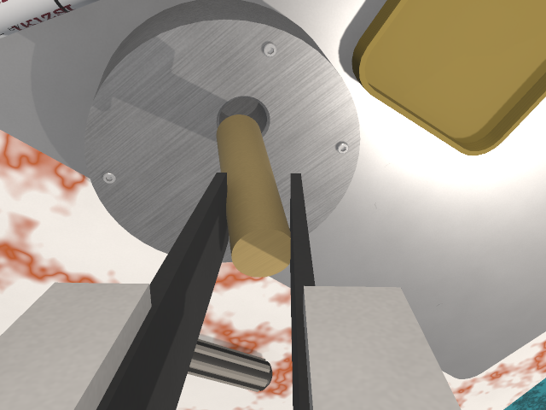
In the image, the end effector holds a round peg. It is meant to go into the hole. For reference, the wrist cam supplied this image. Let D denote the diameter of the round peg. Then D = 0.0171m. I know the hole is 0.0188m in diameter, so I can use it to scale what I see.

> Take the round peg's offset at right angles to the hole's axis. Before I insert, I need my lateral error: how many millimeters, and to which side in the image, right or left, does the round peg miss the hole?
3.0 mm, left
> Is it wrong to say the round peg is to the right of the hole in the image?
Yes
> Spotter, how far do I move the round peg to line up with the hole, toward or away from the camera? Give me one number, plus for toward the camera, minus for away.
+2.7 mm
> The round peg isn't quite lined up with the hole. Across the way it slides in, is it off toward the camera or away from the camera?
away
